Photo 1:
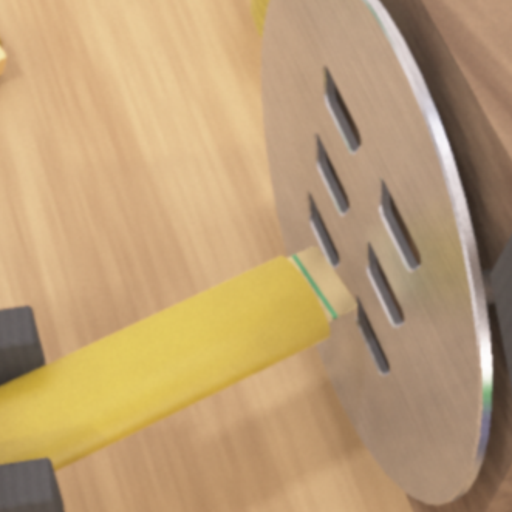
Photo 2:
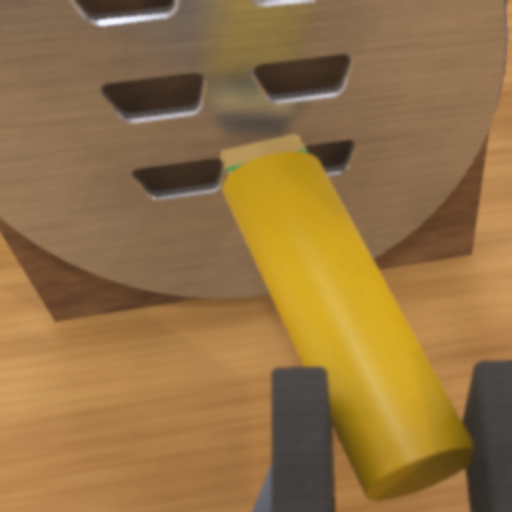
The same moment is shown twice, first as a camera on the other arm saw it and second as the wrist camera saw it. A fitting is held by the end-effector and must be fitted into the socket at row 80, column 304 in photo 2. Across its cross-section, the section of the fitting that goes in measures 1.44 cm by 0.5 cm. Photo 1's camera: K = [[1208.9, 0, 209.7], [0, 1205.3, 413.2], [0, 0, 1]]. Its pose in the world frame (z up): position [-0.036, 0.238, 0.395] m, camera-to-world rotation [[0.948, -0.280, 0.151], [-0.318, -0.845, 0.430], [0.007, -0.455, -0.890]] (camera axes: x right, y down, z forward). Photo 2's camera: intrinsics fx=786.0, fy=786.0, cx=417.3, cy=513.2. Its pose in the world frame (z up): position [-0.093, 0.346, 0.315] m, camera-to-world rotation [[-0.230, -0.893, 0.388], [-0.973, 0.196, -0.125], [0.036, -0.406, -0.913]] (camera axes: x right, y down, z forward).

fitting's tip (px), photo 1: (335, 281)
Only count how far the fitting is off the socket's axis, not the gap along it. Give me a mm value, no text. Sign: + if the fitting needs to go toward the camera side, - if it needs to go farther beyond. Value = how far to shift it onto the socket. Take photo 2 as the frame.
9.3
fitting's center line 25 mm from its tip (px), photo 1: (213, 340)
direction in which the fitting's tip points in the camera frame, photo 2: [-0.41, -0.83, 0.37]
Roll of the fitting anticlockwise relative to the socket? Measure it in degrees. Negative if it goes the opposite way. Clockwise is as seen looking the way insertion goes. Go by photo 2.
-3
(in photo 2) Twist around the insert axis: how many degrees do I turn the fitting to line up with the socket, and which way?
3°, counterclockwise
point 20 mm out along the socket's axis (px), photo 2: (326, 166)
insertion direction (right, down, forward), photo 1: [0.95, -0.28, 0.15]
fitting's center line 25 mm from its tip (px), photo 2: (311, 254)
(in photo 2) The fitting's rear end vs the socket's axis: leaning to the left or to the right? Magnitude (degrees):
11 degrees right
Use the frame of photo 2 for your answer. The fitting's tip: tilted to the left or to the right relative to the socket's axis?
left
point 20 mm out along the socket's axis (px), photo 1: (270, 319)
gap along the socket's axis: 0.38 cm
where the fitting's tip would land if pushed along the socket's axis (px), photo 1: (354, 276)
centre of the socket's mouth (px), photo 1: (382, 287)
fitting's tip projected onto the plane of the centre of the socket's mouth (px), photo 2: (256, 138)
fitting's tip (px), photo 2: (259, 153)
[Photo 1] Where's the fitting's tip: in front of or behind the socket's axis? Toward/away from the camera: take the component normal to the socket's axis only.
behind
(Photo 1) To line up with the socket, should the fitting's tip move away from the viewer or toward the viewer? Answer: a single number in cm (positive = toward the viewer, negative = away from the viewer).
1.35
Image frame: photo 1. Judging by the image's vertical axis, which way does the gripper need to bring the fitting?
Down
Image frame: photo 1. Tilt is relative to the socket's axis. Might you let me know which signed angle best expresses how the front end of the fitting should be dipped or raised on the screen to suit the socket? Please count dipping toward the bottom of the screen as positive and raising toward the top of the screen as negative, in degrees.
+9°
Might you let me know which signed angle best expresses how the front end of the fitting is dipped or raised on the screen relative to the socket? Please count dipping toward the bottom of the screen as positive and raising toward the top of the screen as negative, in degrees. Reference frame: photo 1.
-9°
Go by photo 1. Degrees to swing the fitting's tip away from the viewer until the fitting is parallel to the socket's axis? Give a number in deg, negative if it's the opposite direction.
-6
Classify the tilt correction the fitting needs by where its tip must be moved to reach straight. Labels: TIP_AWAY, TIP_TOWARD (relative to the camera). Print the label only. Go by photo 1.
TIP_TOWARD
